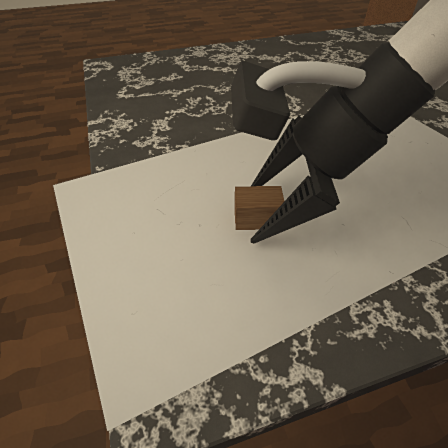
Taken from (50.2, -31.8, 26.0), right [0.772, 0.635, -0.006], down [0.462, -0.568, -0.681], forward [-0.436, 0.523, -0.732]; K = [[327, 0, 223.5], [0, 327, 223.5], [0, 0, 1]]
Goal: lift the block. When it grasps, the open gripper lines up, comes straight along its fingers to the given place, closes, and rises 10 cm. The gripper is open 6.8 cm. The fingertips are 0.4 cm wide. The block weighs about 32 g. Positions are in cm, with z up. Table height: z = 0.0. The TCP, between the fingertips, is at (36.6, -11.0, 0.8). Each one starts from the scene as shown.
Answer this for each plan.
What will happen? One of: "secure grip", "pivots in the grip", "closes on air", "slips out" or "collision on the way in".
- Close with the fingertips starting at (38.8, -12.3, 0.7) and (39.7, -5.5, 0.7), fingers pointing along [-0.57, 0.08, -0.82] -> slips out
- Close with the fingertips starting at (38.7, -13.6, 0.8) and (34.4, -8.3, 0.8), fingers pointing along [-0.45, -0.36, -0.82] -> secure grip
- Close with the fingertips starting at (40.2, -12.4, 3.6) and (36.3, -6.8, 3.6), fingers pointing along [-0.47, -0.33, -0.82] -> closes on air
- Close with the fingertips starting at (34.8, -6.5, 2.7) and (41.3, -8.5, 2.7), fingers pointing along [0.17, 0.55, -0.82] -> slips out
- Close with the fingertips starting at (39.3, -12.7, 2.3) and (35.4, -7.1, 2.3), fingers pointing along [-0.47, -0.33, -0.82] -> secure grip
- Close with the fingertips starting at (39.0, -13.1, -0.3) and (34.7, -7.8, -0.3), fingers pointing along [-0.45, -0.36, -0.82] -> collision on the way in
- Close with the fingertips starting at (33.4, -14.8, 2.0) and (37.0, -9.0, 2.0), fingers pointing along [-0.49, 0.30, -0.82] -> collision on the way in
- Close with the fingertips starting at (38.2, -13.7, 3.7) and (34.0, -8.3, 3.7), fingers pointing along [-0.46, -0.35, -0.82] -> closes on air
